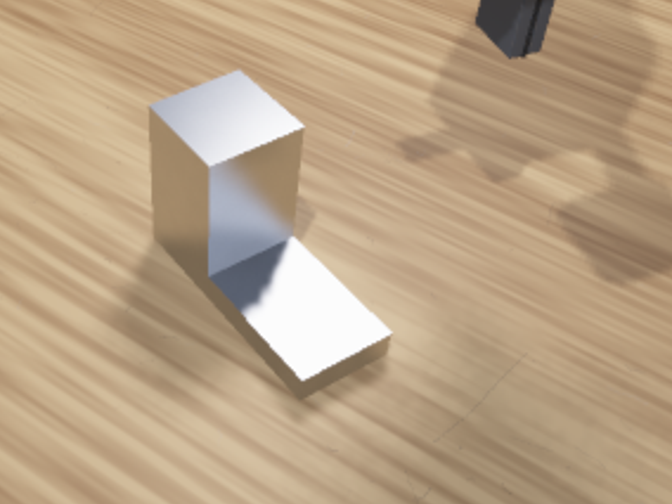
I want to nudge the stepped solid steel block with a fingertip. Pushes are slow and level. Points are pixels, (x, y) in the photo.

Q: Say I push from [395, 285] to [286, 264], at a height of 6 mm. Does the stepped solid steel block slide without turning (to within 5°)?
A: No
